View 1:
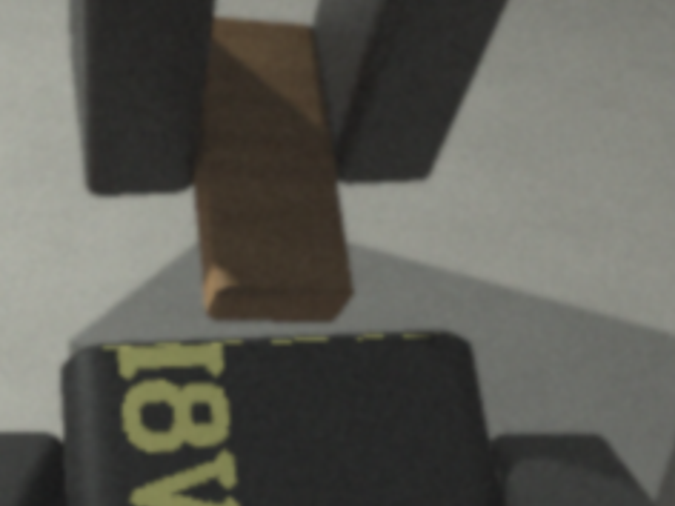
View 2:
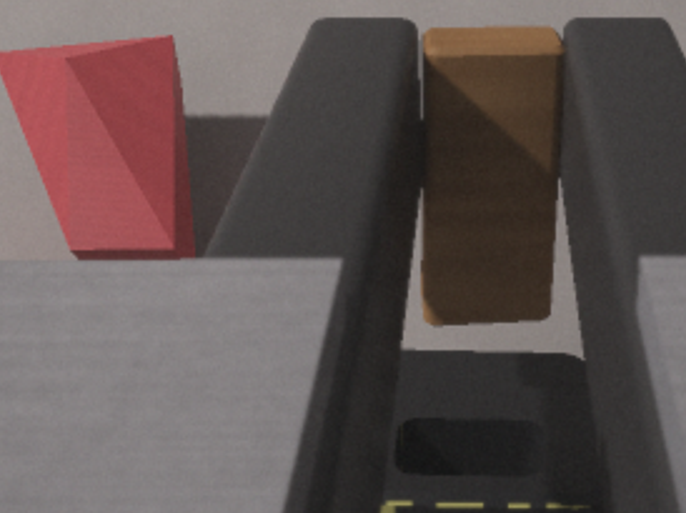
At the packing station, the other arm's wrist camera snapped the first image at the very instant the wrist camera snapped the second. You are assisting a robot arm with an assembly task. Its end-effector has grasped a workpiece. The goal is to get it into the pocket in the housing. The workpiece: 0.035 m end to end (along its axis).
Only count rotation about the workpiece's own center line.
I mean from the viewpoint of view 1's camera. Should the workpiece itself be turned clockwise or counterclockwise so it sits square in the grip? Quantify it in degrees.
Counterclockwise, 7°
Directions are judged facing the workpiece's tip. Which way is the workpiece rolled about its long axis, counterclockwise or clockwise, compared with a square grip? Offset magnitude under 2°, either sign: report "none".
Clockwise
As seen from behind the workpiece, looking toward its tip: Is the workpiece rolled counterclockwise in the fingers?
Yes
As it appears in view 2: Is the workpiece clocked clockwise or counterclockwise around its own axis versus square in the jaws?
Counterclockwise
